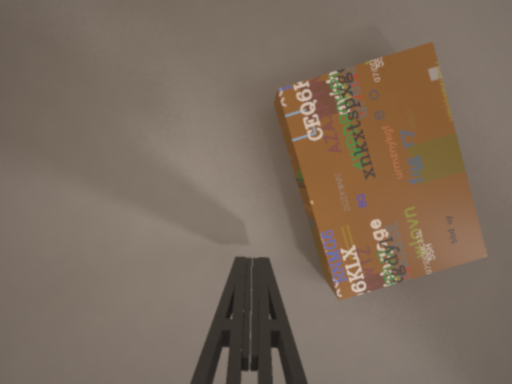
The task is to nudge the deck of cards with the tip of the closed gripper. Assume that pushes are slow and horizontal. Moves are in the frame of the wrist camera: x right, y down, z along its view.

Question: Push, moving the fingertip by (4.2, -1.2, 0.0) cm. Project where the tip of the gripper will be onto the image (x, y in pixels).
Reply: (357, 234)

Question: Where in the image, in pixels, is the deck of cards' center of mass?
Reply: (373, 174)

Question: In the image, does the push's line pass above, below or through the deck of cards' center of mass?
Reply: Below it

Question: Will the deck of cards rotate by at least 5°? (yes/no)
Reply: yes
